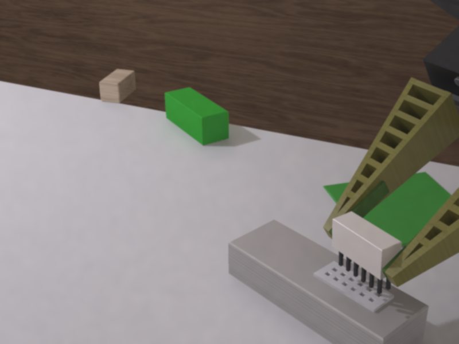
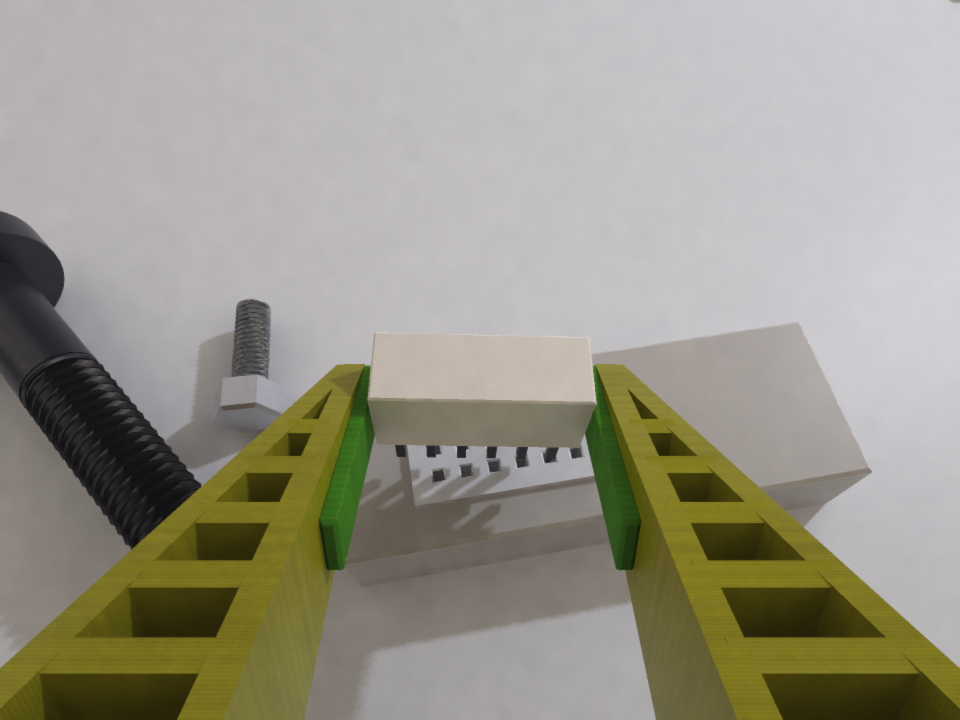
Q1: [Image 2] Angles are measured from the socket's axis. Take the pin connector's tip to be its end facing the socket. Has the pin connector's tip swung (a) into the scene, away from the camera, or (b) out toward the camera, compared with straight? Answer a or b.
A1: b

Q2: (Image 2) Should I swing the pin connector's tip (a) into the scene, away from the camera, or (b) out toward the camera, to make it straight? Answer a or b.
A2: a

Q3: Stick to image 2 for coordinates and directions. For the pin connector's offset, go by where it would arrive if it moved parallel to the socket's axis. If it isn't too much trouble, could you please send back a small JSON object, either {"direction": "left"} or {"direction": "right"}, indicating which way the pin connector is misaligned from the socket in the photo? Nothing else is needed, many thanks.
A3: {"direction": "left"}

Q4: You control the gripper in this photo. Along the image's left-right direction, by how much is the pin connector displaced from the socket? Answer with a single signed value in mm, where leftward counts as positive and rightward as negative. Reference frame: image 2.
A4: +5 mm

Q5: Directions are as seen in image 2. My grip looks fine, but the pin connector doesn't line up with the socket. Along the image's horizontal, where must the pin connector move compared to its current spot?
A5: To the right of it.

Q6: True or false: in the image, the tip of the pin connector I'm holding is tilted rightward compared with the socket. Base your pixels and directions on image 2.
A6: False

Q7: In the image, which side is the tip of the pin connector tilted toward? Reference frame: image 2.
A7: Left

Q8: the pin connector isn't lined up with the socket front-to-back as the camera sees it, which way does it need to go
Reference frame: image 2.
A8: back, away from the camera

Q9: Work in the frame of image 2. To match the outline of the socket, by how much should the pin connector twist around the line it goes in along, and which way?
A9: Anticlockwise, 10°.
